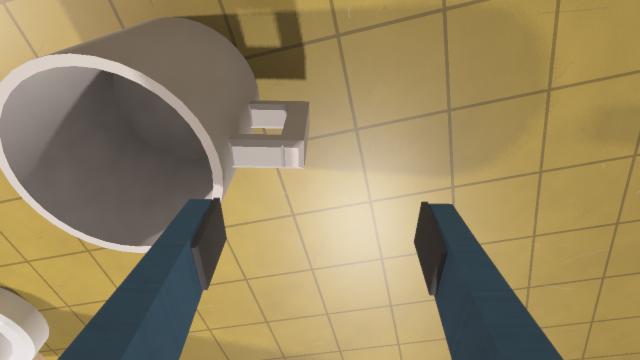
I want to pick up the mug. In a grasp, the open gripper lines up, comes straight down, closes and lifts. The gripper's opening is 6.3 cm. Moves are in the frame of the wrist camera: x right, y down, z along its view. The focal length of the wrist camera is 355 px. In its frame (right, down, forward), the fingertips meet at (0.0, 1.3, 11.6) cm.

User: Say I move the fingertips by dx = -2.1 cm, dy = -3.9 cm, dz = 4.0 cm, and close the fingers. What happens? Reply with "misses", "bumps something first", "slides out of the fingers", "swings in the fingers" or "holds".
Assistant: holds

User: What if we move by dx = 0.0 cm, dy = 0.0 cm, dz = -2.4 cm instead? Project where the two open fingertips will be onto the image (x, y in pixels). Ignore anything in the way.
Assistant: (199, 227) and (442, 232)

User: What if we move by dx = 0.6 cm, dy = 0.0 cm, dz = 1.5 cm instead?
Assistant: (252, 213) and (423, 217)

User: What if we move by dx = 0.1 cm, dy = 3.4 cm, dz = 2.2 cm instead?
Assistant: (242, 300) and (405, 303)

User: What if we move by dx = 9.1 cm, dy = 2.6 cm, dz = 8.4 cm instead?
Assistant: (425, 248) and (538, 250)

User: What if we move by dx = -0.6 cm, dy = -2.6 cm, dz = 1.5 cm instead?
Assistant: (219, 143) and (390, 145)

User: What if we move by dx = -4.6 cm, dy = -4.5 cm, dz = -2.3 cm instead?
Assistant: (25, 57) and (263, 60)

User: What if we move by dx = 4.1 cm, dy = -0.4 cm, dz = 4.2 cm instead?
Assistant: (340, 198) and (482, 201)
